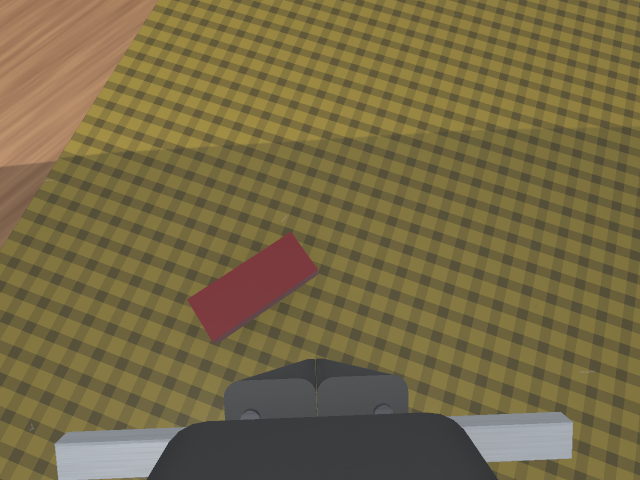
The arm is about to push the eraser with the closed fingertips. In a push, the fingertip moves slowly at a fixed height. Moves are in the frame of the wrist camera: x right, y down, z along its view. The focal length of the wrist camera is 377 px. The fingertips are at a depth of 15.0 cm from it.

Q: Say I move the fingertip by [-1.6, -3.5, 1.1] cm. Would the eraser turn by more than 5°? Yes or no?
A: Yes

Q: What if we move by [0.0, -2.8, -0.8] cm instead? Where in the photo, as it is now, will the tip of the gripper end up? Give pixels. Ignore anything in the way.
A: [315, 297]

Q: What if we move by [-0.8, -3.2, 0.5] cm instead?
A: [296, 282]
